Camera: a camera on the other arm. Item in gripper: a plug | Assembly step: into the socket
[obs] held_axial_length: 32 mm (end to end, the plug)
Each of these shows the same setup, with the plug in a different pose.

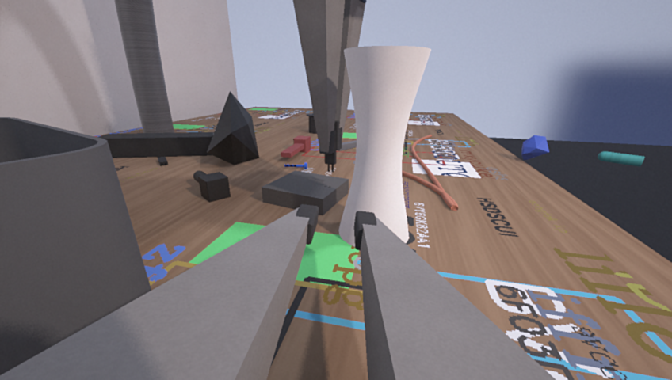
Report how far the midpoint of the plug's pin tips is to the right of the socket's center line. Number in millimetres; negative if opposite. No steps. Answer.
2.5

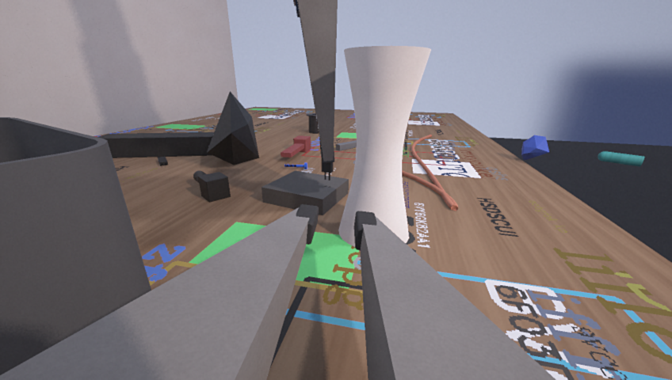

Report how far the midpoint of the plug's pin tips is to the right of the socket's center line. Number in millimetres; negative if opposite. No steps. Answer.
-0.1

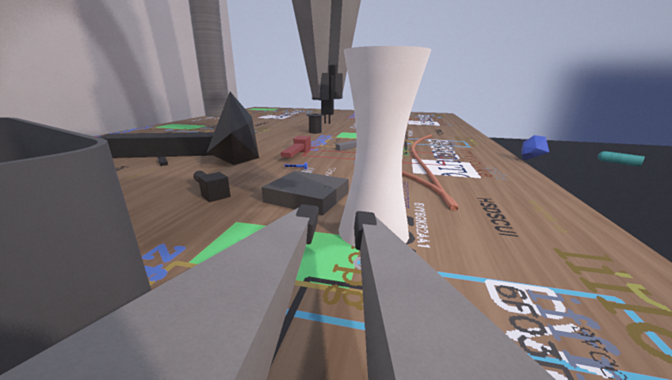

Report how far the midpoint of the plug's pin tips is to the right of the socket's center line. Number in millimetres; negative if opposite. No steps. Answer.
-0.1

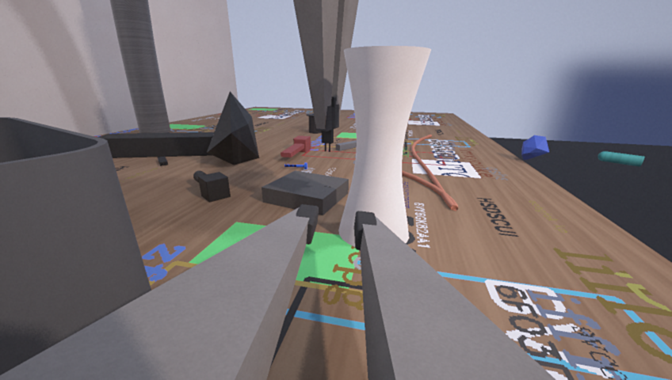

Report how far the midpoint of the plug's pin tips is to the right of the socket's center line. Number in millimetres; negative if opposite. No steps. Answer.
0.0

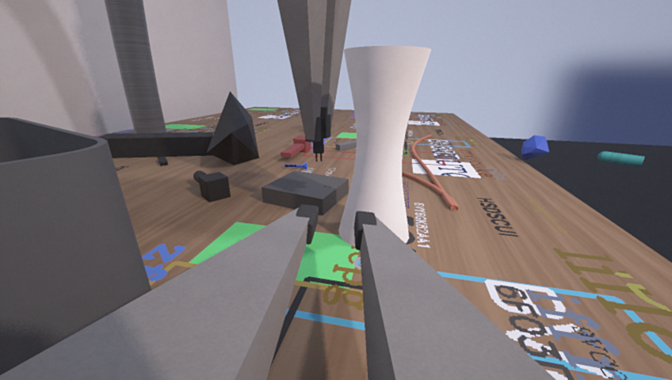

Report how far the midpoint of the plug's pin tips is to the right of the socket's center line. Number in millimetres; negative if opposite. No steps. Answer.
-6.4

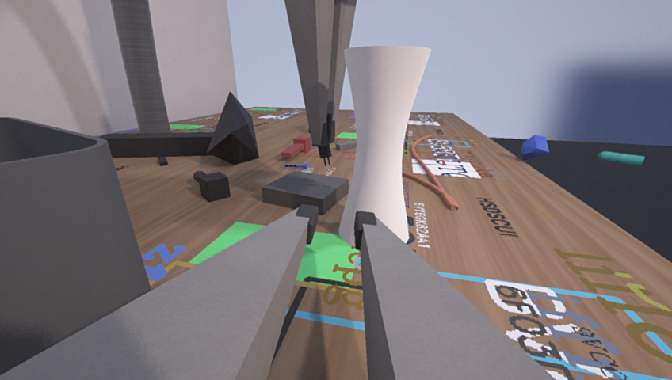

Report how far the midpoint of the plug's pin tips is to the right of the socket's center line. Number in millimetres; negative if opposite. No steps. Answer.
0.3

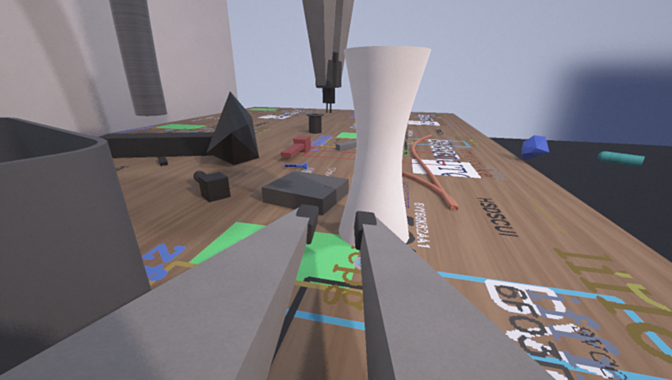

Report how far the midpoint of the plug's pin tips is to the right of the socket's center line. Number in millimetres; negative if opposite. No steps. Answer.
0.8
